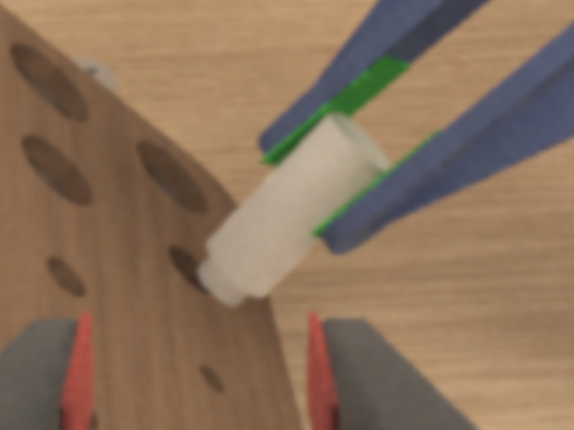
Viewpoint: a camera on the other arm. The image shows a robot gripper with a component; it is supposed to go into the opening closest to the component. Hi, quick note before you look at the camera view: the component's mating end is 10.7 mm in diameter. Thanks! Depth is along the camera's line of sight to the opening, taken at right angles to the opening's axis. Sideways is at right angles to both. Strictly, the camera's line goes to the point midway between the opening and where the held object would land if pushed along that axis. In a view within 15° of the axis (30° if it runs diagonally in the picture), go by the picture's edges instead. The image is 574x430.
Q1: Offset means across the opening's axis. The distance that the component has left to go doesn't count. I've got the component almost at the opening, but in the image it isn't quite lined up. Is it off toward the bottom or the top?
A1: bottom
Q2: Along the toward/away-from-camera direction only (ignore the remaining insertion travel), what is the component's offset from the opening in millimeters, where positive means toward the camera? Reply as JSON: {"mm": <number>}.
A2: {"mm": -3.5}
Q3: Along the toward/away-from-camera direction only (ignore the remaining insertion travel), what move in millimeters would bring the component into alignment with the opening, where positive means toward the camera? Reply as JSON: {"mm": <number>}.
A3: {"mm": 3.5}
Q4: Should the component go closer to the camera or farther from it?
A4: Closer
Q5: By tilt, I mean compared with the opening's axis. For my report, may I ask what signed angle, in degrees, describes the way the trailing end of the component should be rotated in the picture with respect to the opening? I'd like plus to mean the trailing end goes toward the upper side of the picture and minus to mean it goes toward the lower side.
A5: -3°
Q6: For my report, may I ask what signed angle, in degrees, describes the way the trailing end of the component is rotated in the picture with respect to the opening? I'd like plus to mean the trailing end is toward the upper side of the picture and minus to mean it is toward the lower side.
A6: +3°
